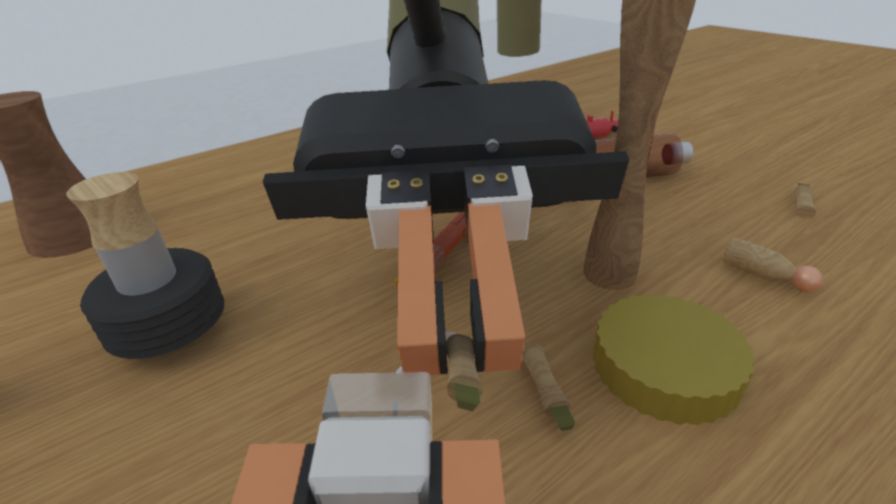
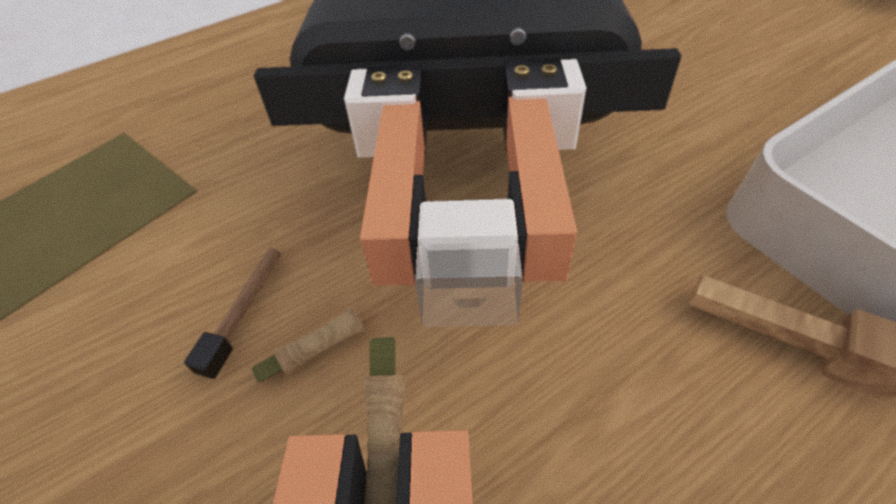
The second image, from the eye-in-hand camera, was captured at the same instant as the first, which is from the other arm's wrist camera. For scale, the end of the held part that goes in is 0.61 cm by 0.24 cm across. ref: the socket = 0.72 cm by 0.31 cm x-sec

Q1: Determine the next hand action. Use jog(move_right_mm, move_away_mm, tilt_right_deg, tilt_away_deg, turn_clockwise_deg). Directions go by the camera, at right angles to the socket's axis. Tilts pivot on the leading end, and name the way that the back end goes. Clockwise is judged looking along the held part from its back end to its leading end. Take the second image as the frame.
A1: jog(17.5, -9.9, -4, -26, 17)
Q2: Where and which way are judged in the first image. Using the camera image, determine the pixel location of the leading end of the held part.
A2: x=466, y=406
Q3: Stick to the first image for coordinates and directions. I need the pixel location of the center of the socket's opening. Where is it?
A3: x=383, y=397
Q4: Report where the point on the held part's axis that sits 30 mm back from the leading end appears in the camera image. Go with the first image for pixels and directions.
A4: x=460, y=353
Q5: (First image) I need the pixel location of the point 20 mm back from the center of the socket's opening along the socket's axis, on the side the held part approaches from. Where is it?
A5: x=390, y=329
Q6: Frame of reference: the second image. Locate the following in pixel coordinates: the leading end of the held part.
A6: x=384, y=337
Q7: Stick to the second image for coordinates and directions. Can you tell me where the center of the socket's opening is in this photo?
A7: x=469, y=303
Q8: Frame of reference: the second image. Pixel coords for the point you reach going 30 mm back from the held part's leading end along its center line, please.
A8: x=384, y=488
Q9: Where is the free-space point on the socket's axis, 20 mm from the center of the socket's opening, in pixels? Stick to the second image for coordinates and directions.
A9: x=471, y=393
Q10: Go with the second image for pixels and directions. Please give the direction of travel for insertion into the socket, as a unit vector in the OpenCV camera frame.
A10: [0.01, -0.75, 0.67]
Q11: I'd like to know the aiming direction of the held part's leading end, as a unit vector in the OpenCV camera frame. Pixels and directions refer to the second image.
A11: [-0.03, -0.96, 0.27]
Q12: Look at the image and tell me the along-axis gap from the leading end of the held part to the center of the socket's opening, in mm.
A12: 2.9 mm
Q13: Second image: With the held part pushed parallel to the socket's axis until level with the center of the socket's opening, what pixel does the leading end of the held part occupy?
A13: x=386, y=326
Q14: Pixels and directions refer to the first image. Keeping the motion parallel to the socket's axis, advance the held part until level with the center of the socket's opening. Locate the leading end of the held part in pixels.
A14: x=467, y=417
